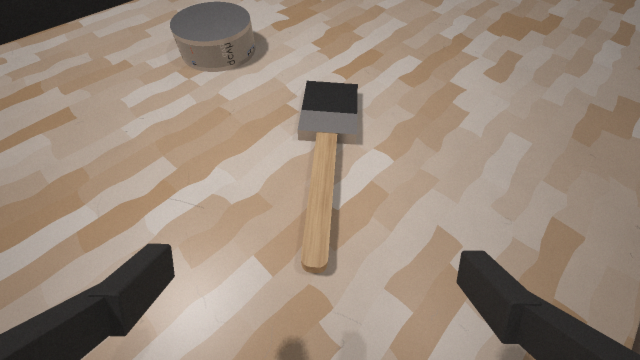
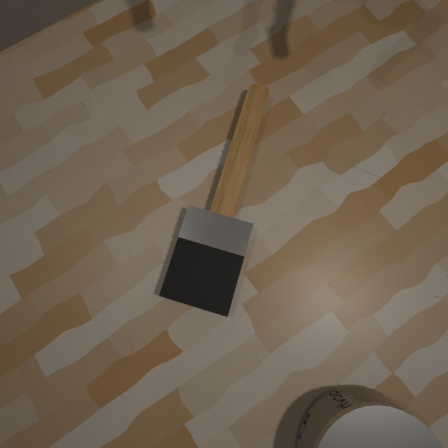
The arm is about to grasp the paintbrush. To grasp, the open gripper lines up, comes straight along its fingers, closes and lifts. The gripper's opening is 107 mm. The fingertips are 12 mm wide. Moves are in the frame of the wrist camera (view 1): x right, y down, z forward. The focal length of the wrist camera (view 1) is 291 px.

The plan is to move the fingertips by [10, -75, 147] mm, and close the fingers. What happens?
It's held firmly, and lifts cleanly.

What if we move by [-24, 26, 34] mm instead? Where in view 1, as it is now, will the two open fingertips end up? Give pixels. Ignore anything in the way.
[159, 295] and [376, 299]

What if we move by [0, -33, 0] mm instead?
[173, 172] and [458, 178]
